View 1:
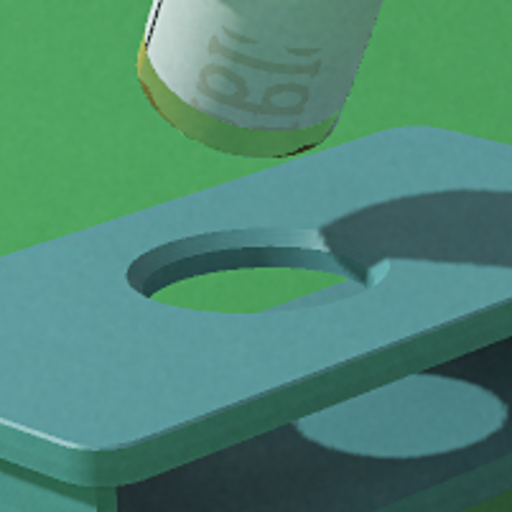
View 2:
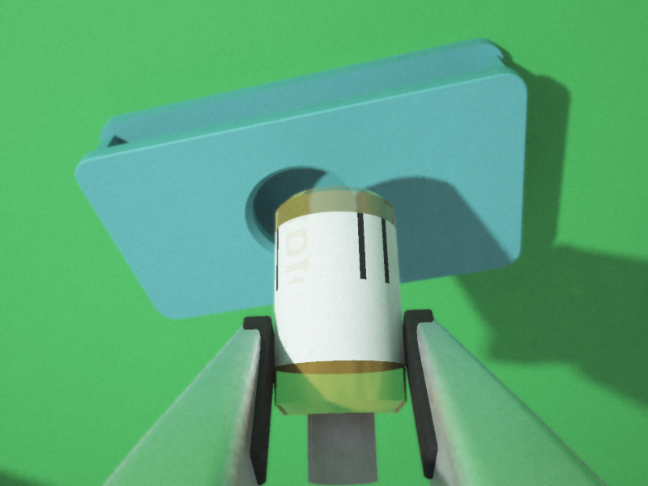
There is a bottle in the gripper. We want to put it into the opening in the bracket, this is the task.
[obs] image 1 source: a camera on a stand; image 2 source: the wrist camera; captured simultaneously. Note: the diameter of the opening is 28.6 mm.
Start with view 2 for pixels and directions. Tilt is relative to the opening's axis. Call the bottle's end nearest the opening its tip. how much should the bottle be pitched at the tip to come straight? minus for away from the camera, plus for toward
-31°

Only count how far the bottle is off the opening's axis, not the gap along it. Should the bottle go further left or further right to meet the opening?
left

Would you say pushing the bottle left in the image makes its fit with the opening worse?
No

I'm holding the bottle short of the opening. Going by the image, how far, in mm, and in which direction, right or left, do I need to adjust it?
7 mm, left

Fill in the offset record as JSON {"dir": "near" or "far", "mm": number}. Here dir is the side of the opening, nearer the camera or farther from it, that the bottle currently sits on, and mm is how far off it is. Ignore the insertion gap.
{"dir": "near", "mm": 16}

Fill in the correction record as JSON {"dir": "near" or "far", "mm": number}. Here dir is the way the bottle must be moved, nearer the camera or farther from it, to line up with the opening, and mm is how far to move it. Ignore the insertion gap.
{"dir": "far", "mm": 16}
